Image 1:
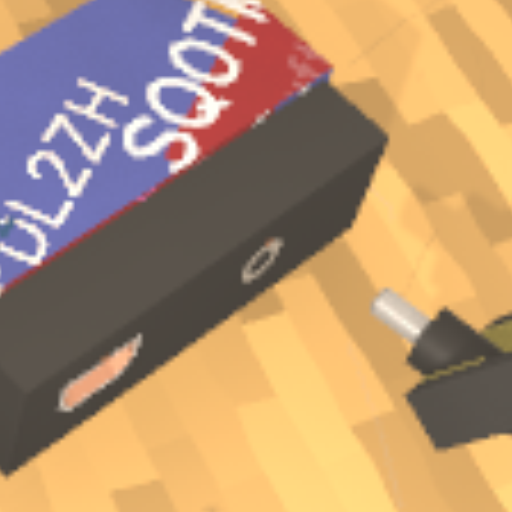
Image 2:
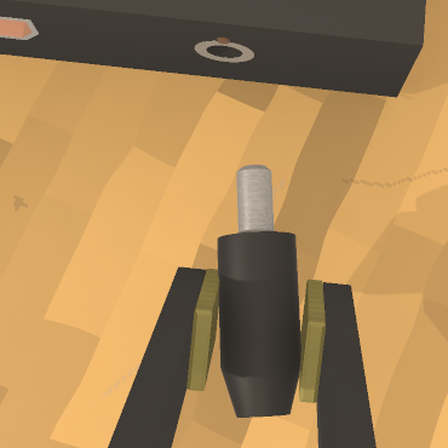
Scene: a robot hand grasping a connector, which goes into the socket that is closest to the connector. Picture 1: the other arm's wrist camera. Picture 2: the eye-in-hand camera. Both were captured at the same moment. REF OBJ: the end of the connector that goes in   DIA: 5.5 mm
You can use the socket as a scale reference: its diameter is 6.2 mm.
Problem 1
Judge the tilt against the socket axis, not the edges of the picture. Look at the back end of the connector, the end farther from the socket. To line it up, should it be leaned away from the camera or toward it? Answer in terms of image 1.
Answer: Toward it

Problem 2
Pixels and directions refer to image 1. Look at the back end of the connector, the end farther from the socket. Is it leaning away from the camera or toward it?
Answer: Away

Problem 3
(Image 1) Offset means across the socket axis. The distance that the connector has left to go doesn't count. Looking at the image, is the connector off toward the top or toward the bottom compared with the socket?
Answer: It's off toward the top of the image.

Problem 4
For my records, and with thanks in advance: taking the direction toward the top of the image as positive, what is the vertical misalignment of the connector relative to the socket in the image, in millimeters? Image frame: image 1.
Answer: +10 mm

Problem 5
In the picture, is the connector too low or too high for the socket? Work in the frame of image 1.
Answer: It's too high in the picture.

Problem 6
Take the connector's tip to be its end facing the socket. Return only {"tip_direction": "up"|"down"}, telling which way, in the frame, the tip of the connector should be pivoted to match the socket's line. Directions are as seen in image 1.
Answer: {"tip_direction": "up"}

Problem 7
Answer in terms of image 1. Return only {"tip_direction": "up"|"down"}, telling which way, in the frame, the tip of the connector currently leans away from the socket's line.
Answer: {"tip_direction": "down"}

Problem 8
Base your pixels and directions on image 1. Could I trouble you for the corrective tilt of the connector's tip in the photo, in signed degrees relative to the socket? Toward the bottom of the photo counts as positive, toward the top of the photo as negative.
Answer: -7°
